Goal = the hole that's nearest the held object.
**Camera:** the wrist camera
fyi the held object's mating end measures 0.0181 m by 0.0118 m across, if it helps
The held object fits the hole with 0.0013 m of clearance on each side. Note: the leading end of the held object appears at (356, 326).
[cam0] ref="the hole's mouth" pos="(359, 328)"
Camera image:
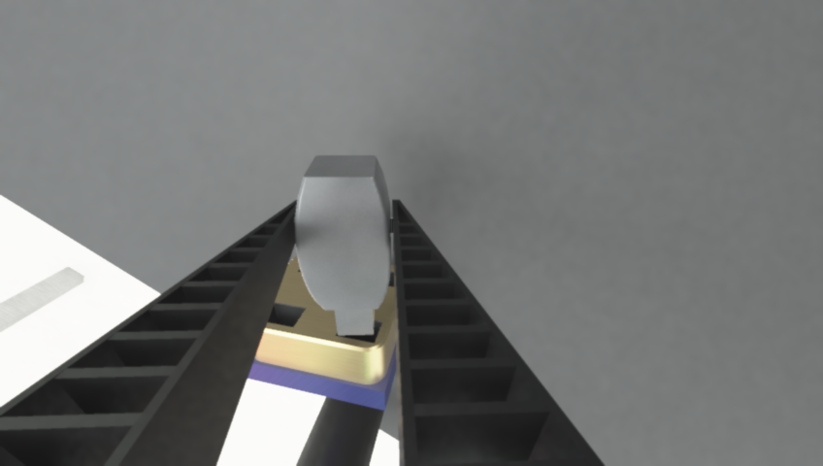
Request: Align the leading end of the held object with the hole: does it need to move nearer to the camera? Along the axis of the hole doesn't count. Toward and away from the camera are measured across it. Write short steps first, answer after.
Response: Leading end at (356, 326), hole at (359, 328)
Gap along the axis ≈ 4.4 mm
Pushed straight in, it lands at (357, 332)
Its miss has a component of 3.4 px nearer to the camera
Scale that way ≈ 1.43 px/mm
Offset = 3.4 / 1.43 = 2.4 mm
=> No

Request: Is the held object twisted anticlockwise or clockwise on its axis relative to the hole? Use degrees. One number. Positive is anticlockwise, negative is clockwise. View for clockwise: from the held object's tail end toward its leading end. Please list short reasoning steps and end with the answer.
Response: Across its leading end, its midline runs from (340, 326) to (373, 326)
Matched to the hole, that would run from (341, 323) to (372, 329)
So it's rolled about 15° anticlockwise
=> 15

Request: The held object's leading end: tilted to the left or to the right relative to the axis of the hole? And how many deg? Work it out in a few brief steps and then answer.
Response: Leading end at (356, 326)
50 mm back along its center line: (349, 246)
If it were straight, that would be at (350, 246)
The difference has a component of 0.4 px to the left
At about 2.29 px/mm, that's 0.4 / 2.29 = 0.2 mm
Its tail end leans asin(0.2 / 50) = 0° that way
=> 0°

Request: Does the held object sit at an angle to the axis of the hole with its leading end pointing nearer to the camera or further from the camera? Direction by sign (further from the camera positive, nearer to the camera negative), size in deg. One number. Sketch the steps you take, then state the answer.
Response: Leading end at (356, 326)
50 mm back along its center line: (349, 246)
If it were straight, that would be at (350, 246)
The difference has a component of 0.1 px further from the camera
At about 1.24 px/mm, that's 0.1 / 1.24 = 0.1 mm
Its tail end leans asin(0.1 / 50) = 0° that way
=> 0

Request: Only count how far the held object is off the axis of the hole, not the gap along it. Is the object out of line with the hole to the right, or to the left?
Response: left

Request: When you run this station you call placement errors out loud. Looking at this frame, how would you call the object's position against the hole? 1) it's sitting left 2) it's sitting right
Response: 1

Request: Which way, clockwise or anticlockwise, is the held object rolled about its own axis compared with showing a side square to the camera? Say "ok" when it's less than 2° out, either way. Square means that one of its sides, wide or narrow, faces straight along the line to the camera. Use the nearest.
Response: Clockwise

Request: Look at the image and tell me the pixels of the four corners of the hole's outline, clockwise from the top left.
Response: (346, 315), (381, 322), (374, 342), (336, 335)

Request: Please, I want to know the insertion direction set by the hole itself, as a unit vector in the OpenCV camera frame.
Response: [-0.02, 0.85, 0.52]

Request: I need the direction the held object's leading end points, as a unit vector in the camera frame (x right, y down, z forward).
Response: [-0.01, 0.85, 0.52]

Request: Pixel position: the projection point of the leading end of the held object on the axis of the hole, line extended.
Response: (359, 322)
